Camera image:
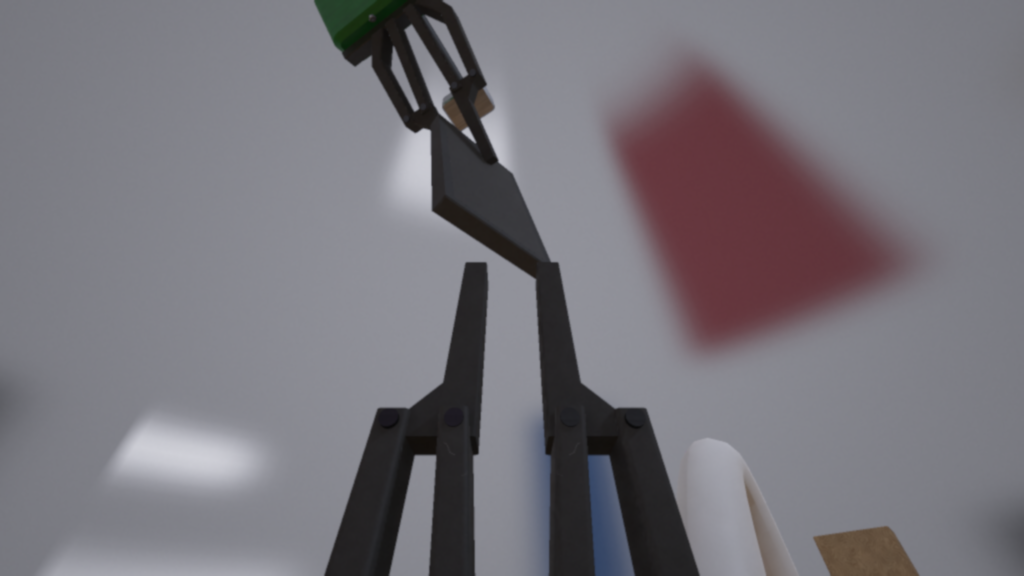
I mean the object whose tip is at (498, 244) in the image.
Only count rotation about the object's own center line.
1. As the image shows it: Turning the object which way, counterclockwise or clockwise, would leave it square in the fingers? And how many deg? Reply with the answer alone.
Clockwise, 17.7°
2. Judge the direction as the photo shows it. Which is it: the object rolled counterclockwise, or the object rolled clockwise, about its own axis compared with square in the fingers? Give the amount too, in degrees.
Counterclockwise, 17.7°
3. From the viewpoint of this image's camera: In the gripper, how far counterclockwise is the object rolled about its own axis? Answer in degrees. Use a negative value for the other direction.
17.7
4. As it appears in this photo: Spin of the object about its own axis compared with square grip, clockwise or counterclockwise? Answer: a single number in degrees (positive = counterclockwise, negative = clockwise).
17.7
